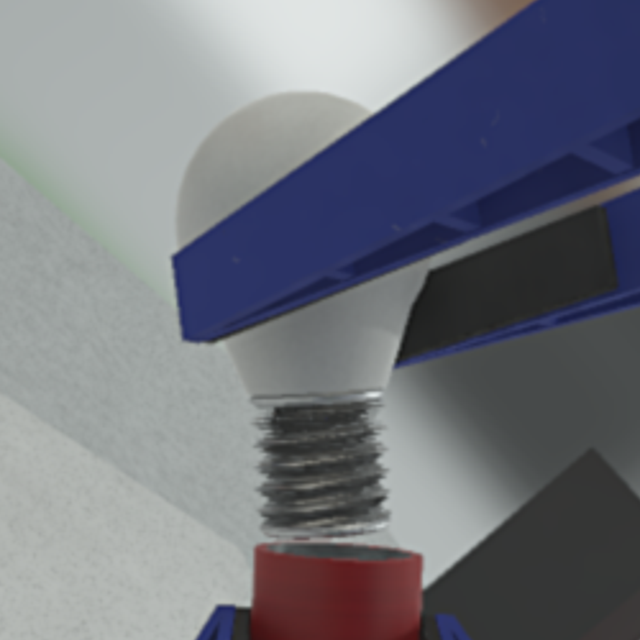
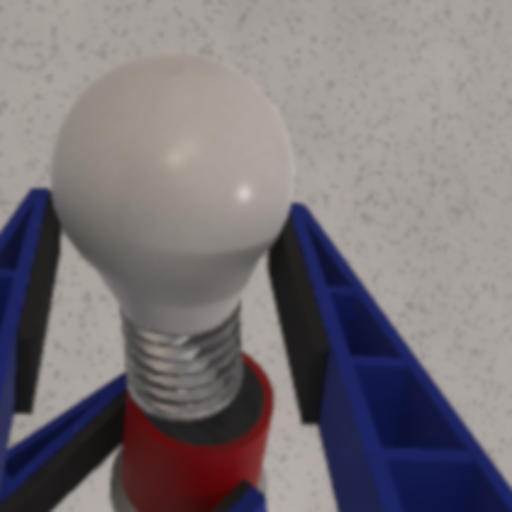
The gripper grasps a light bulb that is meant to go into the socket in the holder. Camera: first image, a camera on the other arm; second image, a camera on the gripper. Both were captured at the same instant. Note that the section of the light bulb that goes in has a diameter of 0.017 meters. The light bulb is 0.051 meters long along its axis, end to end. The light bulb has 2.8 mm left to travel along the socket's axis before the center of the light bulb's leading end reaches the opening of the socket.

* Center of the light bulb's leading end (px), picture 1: [325, 529]
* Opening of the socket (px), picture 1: [339, 550]
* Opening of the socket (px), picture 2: [201, 393]
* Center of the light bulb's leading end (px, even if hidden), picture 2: [184, 378]
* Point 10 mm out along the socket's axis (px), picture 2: [208, 344]
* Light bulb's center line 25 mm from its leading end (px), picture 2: [177, 241]
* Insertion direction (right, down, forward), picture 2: [-0.11, 0.84, 0.53]
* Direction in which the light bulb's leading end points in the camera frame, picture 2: [0.02, 0.87, 0.50]
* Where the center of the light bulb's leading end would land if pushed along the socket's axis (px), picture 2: [182, 392]
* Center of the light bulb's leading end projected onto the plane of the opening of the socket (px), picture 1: [324, 551]

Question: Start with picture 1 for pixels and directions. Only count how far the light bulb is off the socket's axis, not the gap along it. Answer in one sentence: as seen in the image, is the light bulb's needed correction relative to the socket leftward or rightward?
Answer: Its needed correction is rightward.

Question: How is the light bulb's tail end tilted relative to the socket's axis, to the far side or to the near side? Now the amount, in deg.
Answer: 4° to the near side

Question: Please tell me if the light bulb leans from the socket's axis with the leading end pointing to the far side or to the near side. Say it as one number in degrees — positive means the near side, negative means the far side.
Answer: -4

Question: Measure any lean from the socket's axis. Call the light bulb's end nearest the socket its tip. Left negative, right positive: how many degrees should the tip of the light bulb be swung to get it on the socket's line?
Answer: -7°

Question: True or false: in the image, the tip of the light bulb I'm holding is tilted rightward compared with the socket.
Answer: True

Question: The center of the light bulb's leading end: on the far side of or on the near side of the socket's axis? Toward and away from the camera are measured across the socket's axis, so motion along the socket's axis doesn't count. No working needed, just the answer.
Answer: Near side

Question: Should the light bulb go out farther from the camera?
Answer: Yes

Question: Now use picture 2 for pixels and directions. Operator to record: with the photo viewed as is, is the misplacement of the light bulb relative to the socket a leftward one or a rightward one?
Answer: Leftward

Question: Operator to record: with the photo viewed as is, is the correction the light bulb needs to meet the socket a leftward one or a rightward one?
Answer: Rightward

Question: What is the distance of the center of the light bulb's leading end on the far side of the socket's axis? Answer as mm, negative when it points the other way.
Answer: 0
